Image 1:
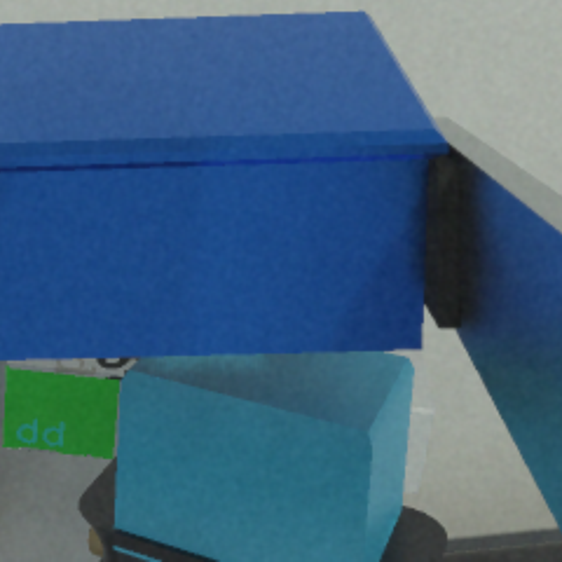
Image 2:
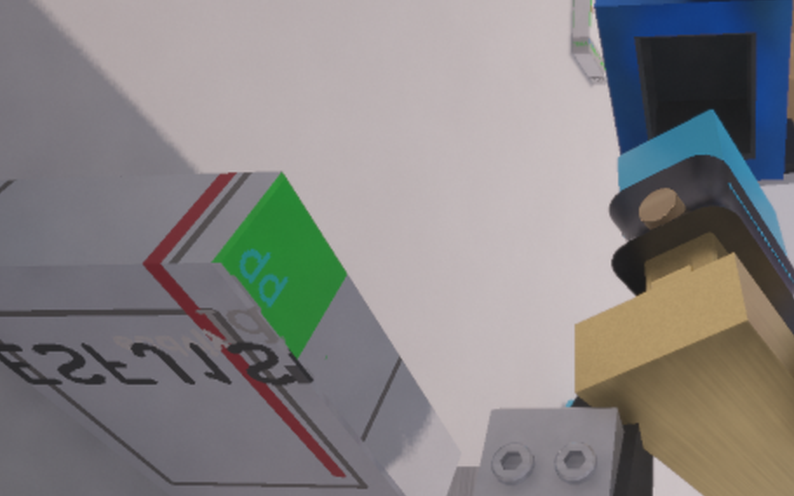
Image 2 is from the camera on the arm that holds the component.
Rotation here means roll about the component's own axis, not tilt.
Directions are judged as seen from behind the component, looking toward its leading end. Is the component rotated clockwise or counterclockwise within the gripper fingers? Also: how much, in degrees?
25° counterclockwise
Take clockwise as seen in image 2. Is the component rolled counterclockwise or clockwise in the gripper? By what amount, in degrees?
25° counterclockwise
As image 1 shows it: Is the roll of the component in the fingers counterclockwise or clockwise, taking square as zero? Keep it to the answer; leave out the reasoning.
Clockwise
